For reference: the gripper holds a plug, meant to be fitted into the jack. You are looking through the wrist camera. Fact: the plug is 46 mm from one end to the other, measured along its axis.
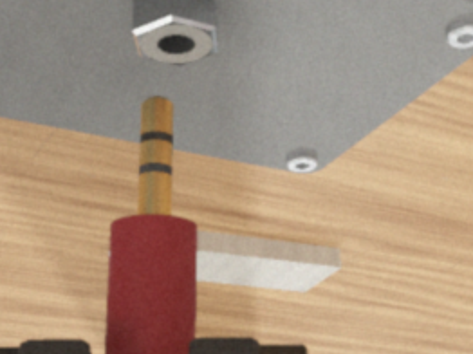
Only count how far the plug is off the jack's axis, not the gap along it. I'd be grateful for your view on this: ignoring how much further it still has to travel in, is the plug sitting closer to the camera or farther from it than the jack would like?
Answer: closer

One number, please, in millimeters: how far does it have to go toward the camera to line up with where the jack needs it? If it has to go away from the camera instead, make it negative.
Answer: -1 mm

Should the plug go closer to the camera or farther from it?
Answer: Farther

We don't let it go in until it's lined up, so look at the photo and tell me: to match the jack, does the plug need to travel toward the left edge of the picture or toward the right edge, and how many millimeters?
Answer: Toward the right edge, 2 mm

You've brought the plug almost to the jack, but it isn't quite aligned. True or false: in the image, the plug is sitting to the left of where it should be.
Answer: True

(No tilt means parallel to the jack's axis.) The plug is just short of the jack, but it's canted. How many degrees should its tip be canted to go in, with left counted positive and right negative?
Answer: +2°

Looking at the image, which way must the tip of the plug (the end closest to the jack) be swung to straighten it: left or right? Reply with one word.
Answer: left

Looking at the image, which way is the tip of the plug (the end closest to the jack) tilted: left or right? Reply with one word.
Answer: right

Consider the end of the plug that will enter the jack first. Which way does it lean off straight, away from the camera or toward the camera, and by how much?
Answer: Toward the camera, 6°
